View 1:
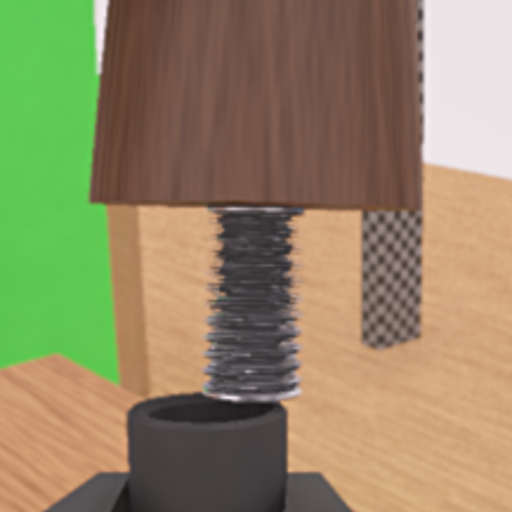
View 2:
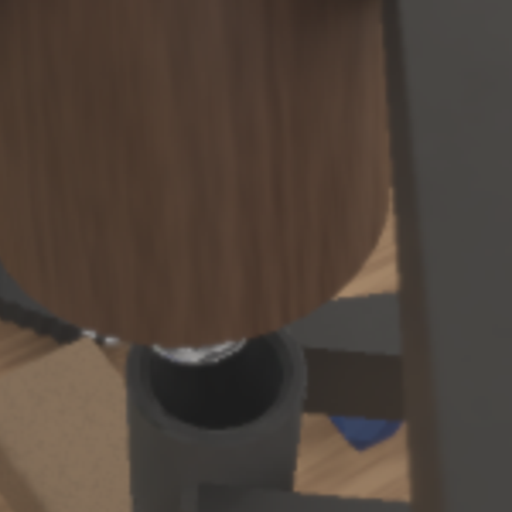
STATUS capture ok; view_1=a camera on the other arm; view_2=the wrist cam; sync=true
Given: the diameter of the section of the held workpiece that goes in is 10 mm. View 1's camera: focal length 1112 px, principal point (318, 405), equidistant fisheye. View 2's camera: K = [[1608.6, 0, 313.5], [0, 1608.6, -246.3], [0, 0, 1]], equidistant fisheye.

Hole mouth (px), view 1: (206, 407)
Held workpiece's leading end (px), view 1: (251, 395)
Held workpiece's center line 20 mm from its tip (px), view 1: (256, 189)
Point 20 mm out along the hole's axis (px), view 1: (203, 197)
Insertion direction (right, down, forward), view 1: [0.00, 0.98, 0.22]
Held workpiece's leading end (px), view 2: (197, 322)
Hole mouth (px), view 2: (216, 368)
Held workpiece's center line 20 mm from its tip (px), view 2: (185, 169)
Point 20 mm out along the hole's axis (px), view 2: (221, 226)
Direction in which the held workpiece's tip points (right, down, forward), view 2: [0.00, 0.84, 0.55]
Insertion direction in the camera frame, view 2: [-0.07, 0.82, 0.57]
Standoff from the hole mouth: 1 mm
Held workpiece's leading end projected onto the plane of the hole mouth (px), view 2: (196, 326)
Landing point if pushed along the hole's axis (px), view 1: (251, 402)
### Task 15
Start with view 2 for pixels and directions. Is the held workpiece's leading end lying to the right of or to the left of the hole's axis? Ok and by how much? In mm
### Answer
2 mm left
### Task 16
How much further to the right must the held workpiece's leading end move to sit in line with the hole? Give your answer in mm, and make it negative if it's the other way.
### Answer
+2
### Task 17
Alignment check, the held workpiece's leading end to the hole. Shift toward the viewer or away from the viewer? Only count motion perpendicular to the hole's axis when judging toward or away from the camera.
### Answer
Toward
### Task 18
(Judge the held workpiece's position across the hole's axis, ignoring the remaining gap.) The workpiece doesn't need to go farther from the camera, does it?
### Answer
No, it doesn't.
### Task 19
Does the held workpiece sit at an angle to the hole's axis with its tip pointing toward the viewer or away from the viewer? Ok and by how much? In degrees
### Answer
2° toward
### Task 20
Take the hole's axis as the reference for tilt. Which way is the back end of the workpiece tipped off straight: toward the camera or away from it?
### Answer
The back end is tipped away from the camera.
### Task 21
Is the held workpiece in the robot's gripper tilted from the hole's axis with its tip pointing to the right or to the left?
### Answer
Right
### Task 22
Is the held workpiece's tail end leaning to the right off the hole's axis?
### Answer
No
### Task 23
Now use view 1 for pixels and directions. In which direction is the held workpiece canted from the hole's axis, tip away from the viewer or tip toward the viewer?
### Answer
Toward
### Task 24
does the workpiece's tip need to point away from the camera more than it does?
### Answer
yes
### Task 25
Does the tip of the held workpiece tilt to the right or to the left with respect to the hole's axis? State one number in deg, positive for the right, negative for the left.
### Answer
-2
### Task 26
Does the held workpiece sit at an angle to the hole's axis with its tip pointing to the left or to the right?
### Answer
Left
